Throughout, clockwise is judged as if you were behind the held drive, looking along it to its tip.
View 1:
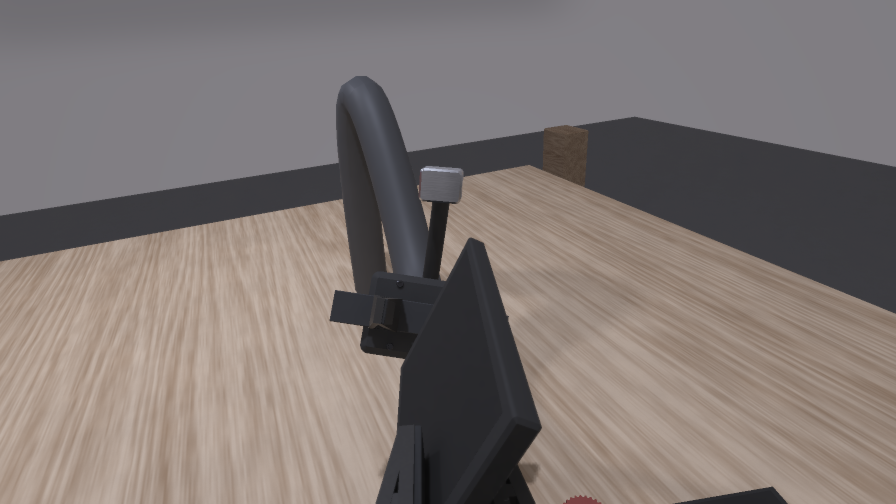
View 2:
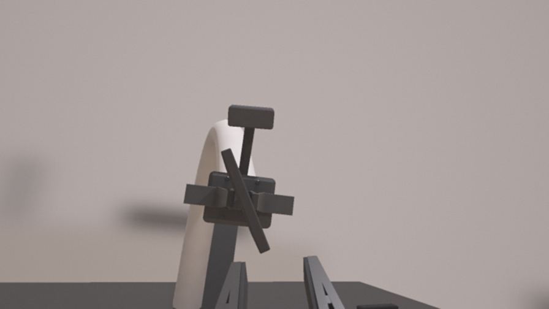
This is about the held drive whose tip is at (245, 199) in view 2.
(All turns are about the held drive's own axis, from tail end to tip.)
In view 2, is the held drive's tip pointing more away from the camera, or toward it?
toward
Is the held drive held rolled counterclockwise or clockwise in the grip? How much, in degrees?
clockwise, 29°
